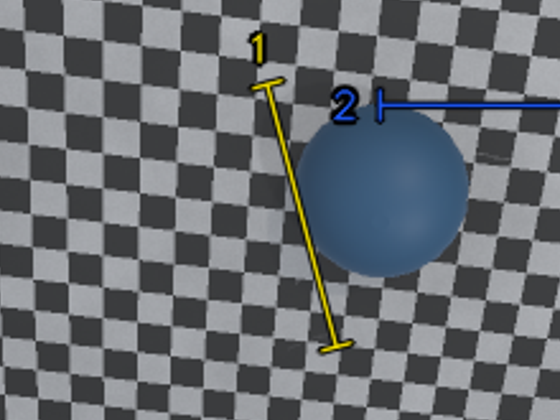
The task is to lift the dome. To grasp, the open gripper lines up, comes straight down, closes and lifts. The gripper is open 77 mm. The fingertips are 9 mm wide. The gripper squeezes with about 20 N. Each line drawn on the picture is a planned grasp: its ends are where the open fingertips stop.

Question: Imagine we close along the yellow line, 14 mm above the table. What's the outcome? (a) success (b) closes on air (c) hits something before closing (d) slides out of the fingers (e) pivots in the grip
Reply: d
